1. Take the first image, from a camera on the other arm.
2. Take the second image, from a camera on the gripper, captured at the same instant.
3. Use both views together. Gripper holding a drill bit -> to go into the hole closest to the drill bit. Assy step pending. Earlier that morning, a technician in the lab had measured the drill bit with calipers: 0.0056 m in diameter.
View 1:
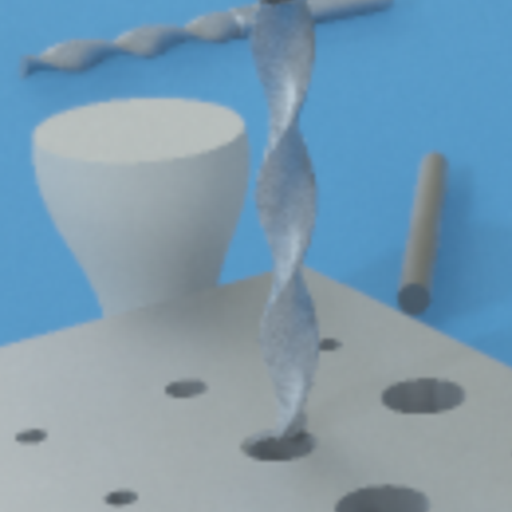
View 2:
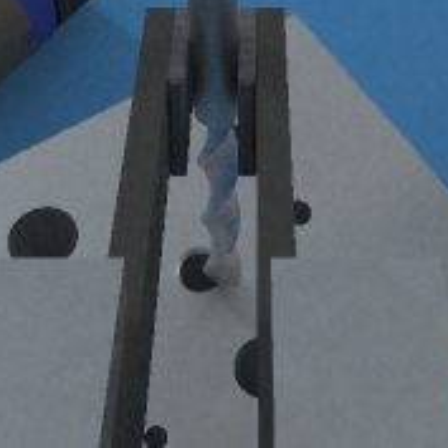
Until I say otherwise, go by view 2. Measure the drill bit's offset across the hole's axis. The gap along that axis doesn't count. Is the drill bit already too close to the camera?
Yes
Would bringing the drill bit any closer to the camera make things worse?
Yes
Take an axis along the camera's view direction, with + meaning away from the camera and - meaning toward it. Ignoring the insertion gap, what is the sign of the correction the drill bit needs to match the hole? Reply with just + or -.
+
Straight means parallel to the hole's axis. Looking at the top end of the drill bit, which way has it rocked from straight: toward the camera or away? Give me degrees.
Toward the camera, 3°
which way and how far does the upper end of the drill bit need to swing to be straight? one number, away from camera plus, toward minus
+3°
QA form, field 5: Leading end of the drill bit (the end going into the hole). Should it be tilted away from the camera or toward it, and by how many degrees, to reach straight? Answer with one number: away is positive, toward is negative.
-3°
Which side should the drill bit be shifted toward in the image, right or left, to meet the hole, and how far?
Left, 3.0 mm
